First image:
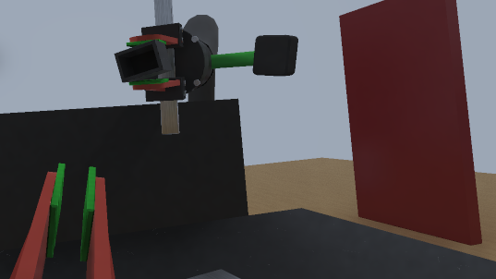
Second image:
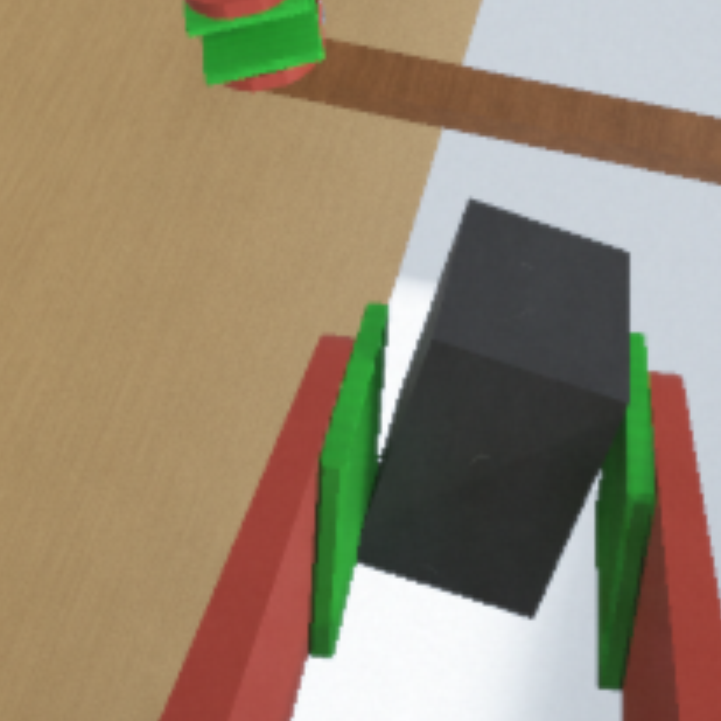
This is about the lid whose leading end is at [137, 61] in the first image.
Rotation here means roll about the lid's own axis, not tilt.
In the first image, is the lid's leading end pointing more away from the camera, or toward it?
toward

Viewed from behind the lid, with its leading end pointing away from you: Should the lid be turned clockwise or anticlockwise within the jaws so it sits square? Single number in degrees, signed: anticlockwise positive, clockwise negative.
+13
